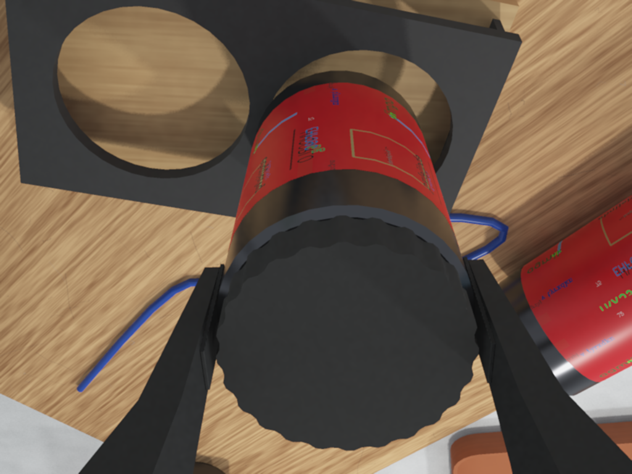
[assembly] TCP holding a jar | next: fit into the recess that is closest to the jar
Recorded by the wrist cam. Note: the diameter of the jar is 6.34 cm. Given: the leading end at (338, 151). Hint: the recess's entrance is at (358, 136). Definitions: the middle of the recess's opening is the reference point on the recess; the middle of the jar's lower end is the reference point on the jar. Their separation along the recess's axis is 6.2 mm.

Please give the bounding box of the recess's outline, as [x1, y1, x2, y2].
[264, 50, 452, 209]
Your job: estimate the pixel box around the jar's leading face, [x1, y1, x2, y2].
[259, 74, 417, 220]
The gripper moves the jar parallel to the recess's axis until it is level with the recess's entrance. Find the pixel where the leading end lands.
(338, 142)
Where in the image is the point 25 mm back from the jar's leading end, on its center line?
(339, 179)
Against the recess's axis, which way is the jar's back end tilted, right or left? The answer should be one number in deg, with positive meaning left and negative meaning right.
-1
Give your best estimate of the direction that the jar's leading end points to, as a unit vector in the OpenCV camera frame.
[0.01, -0.49, 0.87]
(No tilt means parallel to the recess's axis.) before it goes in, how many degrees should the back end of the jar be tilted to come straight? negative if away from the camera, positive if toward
-12°
